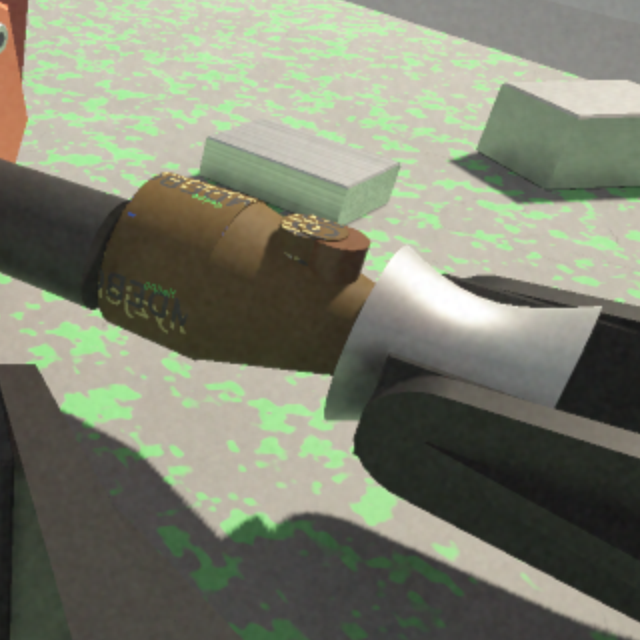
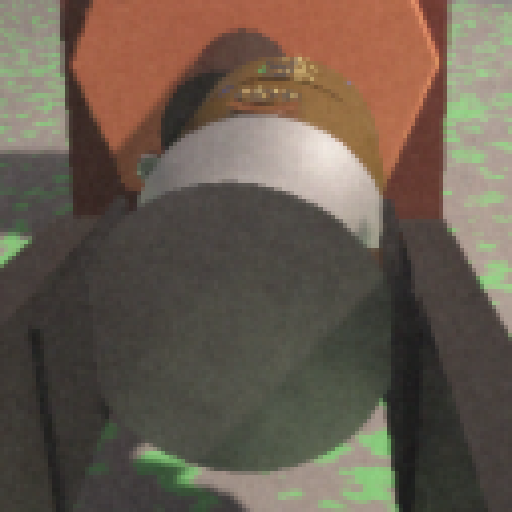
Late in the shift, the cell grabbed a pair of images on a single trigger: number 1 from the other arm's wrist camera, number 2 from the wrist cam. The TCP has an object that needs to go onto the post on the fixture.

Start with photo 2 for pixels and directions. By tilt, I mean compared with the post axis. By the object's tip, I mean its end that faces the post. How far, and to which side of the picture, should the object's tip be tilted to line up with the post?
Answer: 3° to the left
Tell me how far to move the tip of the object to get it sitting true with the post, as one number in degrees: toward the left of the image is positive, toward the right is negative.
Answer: 3°
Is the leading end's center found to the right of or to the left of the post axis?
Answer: Right
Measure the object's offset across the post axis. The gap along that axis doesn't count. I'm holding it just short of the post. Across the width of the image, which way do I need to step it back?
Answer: To the left.
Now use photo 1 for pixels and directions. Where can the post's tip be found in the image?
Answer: (111, 256)
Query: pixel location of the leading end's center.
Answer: (141, 249)
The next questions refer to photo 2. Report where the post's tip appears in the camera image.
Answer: (223, 134)
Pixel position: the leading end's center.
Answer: (284, 149)
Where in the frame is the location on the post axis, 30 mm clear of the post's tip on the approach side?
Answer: (203, 196)
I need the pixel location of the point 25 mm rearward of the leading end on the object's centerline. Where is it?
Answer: (271, 201)
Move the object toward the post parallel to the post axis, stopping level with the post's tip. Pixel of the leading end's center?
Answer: (285, 147)
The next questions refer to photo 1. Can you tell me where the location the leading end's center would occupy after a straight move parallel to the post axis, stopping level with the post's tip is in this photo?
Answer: (135, 247)
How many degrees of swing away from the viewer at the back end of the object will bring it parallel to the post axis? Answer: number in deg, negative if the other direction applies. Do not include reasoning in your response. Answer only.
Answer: 2
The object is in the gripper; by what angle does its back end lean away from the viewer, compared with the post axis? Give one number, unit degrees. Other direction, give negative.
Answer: -2
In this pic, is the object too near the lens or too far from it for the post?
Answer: Too far
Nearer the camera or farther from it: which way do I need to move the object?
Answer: Nearer the camera.
